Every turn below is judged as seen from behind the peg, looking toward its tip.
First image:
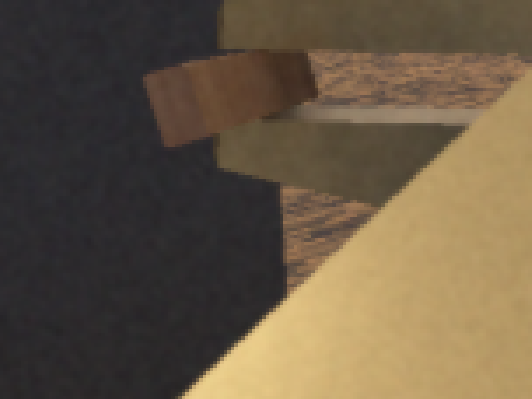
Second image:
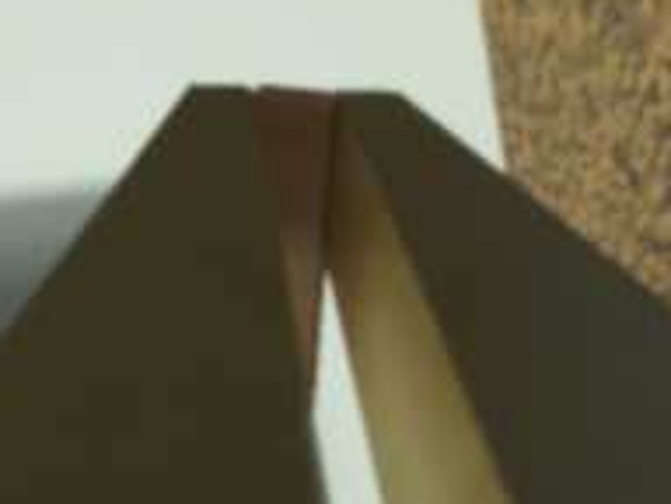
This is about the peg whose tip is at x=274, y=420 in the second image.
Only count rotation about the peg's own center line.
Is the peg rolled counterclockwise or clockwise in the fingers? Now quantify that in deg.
clockwise, 18°
